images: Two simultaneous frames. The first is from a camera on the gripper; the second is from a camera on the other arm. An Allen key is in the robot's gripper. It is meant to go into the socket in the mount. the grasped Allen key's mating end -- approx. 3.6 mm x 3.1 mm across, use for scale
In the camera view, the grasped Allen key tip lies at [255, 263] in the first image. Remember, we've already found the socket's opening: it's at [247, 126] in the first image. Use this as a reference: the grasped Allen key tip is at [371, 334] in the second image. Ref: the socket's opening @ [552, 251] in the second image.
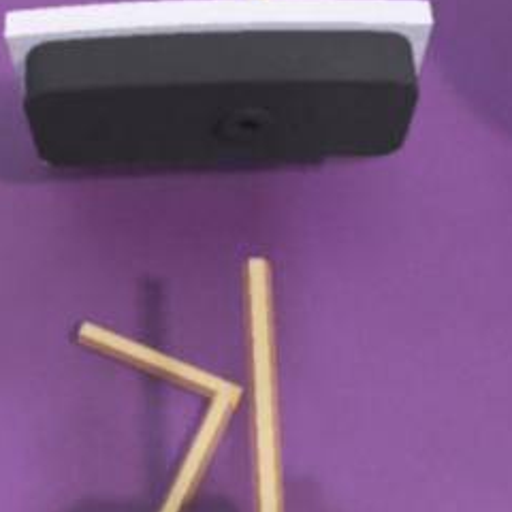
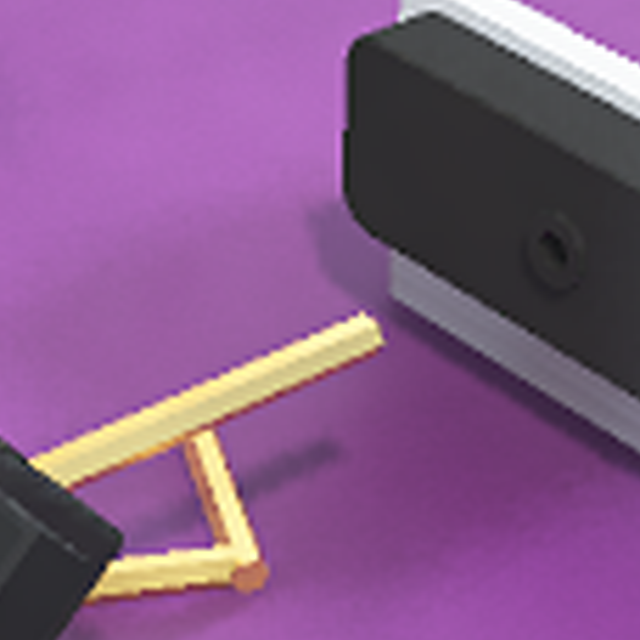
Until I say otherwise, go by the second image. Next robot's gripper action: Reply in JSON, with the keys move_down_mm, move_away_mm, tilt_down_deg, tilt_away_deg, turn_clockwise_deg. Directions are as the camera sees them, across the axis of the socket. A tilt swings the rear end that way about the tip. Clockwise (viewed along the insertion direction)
{"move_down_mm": -0.1, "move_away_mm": -0.1, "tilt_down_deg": 0, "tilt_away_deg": 0, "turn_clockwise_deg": 0}
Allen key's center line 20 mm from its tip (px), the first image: [263, 409]
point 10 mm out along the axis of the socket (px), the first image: [251, 188]
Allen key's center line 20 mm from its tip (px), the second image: [185, 416]
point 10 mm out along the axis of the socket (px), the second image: [468, 289]
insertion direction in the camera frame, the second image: [0.76, -0.40, 0.51]
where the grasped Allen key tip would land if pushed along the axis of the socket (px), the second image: [552, 253]
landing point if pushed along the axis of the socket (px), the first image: [247, 127]
